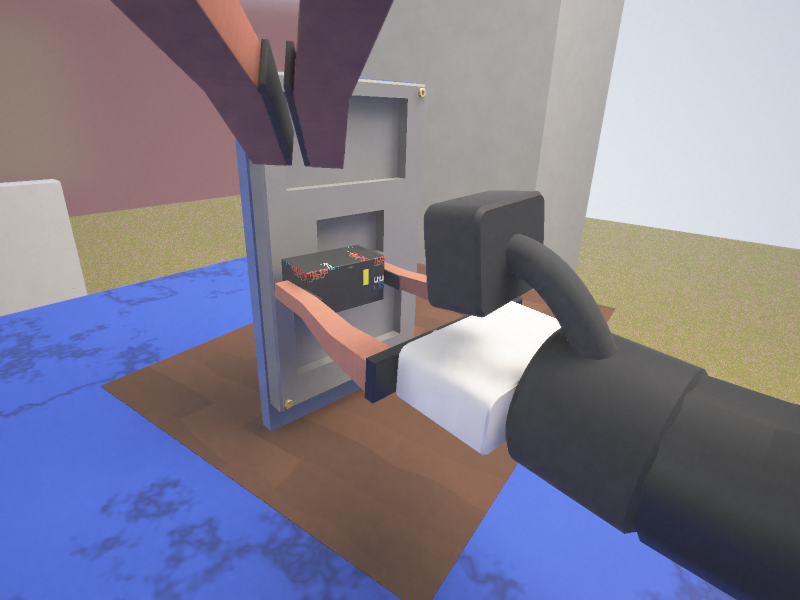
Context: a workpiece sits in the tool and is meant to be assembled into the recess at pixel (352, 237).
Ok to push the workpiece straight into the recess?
Not yet. Tilt the workpiece's rear end 3° toward the top of the picture and 3° to the far side, pivoting on its leading end. Move the workpiece 28.9 mm toward the top of the picture and 21.4 mm to the far side. Then slide it straight in.
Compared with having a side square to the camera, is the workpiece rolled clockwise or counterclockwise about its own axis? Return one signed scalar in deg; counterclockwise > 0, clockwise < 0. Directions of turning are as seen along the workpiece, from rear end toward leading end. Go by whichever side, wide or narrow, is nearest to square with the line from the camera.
35
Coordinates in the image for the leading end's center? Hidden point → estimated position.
[321, 273]
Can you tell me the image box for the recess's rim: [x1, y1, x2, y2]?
[316, 209, 384, 267]
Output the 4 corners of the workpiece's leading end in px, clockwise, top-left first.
[281, 259], [356, 245], [356, 284], [284, 303]
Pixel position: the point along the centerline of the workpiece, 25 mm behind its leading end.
[343, 285]
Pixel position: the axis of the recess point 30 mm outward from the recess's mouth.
[382, 247]
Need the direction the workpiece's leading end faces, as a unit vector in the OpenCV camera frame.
[-0.64, -0.31, 0.71]
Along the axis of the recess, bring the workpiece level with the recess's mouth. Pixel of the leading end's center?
[313, 269]
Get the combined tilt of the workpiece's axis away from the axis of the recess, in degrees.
4°
